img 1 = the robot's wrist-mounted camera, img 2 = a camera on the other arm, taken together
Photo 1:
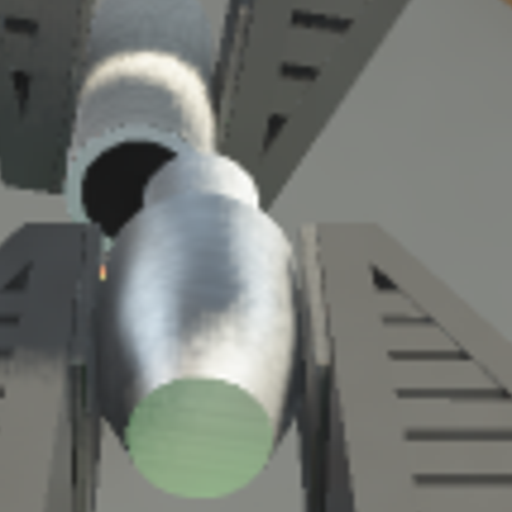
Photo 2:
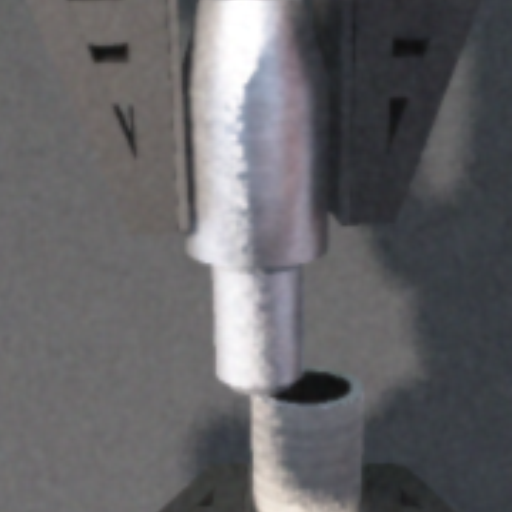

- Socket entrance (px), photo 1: [138, 193]
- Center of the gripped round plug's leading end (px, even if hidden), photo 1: [200, 198]
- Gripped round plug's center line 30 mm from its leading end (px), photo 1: [200, 391]
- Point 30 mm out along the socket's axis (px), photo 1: [124, 384]
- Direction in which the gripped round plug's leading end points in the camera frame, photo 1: [0.02, -0.49, 0.87]
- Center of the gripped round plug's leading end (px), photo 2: [260, 383]
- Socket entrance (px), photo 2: [307, 387]
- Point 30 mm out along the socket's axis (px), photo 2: [307, 75]
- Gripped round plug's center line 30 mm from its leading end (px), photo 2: [253, 67]
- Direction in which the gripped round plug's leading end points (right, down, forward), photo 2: [0.00, 0.87, 0.50]
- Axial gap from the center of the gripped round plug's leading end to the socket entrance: 0.7 mm
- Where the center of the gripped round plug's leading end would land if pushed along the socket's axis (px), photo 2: [260, 390]
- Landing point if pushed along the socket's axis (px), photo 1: [200, 194]
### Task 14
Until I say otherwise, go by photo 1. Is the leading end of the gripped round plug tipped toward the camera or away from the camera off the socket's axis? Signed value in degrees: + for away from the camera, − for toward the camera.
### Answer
0
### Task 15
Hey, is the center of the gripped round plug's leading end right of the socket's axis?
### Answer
Yes
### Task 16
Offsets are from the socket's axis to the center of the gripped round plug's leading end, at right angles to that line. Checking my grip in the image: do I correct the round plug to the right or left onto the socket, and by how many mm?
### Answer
Left, 4.9 mm
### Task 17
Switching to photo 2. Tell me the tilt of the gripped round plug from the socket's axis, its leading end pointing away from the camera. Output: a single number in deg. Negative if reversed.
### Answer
0
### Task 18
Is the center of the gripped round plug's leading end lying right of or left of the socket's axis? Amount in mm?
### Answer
Left, 4.9 mm
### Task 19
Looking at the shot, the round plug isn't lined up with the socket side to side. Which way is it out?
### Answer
Left
